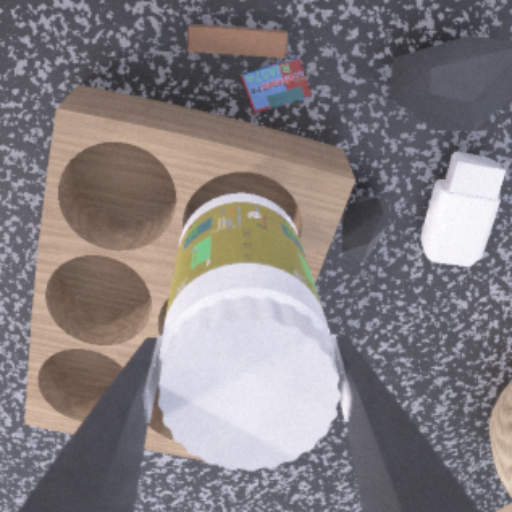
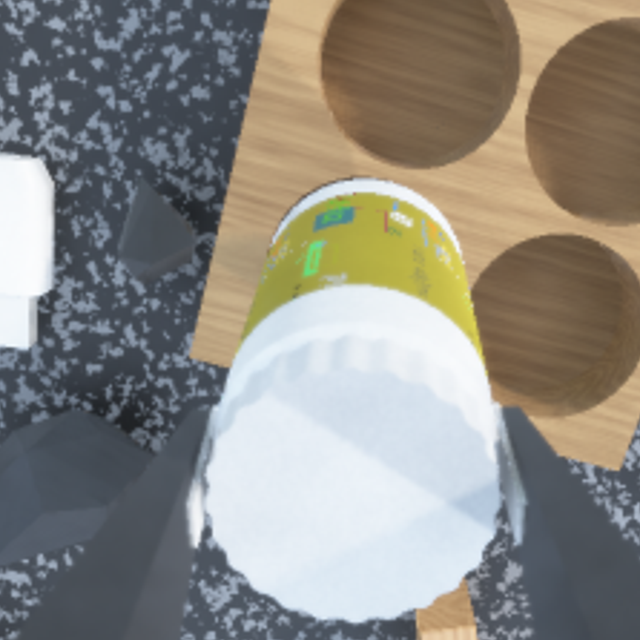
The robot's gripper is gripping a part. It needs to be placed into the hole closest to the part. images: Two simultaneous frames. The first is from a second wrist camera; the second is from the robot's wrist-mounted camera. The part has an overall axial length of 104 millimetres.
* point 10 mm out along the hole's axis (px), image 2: (360, 282)
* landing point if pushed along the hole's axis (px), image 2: (364, 265)
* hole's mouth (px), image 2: (360, 275)
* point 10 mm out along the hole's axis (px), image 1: (241, 238)
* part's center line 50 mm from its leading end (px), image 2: (360, 358)
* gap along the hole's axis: 14.5 mm
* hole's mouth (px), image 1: (242, 226)
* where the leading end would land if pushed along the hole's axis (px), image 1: (239, 232)
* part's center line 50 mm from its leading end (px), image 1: (243, 304)
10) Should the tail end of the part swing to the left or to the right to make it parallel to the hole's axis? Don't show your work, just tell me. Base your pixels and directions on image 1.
left
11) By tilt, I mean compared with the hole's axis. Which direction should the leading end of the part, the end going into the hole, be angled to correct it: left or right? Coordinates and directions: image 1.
right
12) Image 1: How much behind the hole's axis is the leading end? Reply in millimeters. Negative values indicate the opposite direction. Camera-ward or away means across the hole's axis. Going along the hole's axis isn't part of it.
2.5
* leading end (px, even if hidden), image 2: (364, 275)
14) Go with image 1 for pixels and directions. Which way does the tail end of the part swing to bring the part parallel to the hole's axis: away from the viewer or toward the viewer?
away
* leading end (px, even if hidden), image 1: (239, 249)
